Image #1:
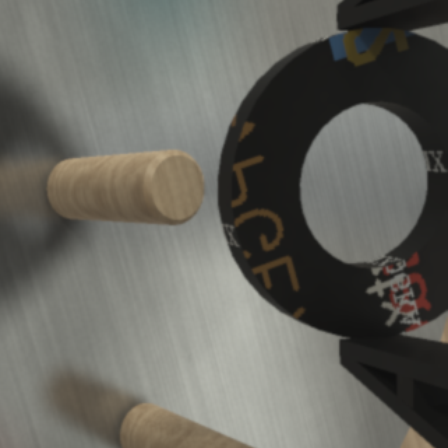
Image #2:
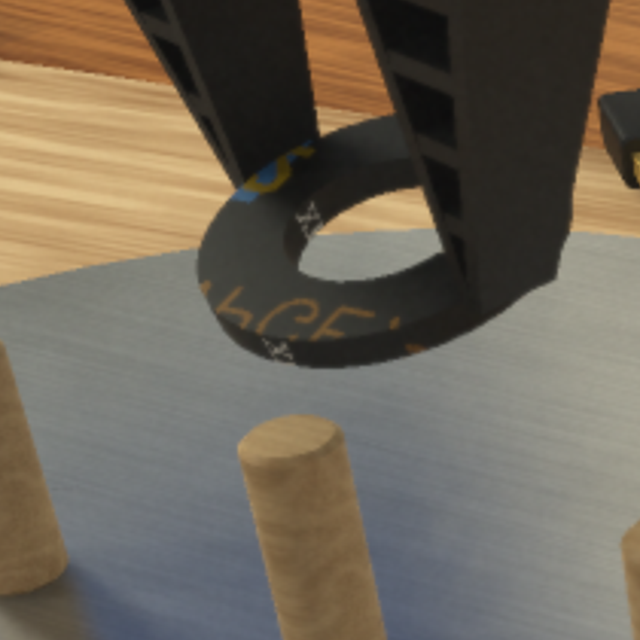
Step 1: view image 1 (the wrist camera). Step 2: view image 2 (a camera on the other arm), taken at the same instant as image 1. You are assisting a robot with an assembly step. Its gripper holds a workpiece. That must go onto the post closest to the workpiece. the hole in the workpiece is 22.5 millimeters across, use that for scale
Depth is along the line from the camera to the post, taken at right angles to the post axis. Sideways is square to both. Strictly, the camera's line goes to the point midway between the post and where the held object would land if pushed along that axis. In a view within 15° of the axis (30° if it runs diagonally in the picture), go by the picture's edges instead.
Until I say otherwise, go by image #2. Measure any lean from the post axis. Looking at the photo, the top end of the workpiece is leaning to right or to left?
left
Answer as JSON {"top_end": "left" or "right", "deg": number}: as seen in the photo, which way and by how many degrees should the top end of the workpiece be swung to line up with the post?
{"top_end": "right", "deg": 12}
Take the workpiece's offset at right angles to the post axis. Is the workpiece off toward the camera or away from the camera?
away from the camera
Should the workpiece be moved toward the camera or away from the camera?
toward the camera
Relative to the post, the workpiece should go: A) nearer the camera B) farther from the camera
A
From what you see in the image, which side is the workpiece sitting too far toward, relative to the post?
The right
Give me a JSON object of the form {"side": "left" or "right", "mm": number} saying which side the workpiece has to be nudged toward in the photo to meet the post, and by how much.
{"side": "left", "mm": 15}
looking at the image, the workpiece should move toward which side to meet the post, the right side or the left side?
the left side
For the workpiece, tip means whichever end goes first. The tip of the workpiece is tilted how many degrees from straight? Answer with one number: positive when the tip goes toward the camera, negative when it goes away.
-10°
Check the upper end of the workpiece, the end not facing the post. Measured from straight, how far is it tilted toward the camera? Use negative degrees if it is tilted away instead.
10°
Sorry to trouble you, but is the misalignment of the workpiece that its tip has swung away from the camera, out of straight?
Yes
